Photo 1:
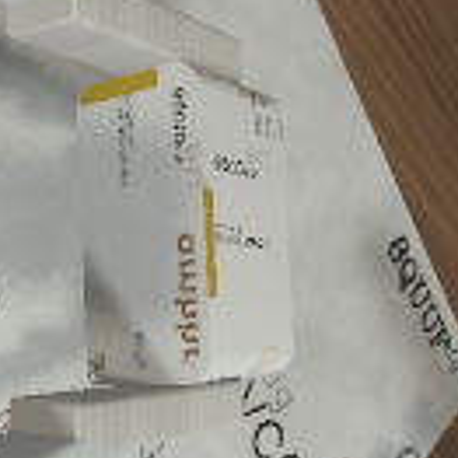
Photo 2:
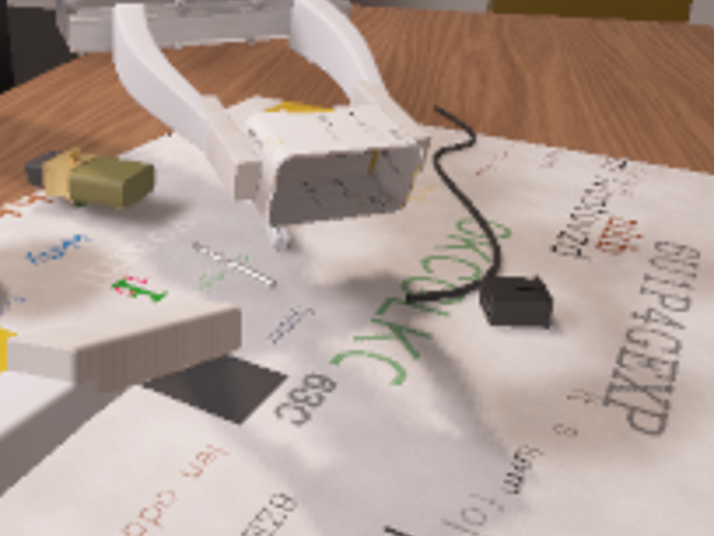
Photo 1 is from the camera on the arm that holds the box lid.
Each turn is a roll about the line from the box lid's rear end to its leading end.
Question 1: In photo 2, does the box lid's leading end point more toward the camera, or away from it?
Toward
